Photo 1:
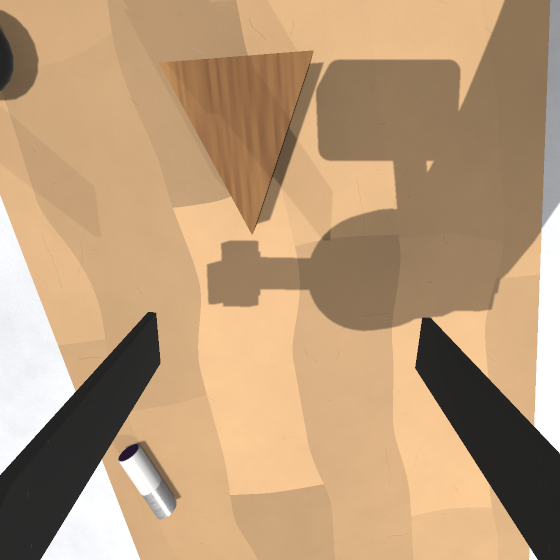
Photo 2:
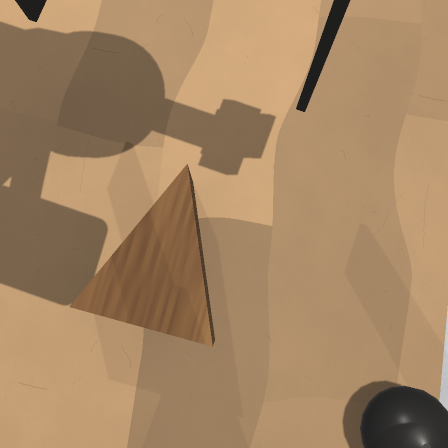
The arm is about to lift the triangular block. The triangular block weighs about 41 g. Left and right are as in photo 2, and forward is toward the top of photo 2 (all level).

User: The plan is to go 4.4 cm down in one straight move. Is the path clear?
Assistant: Yes
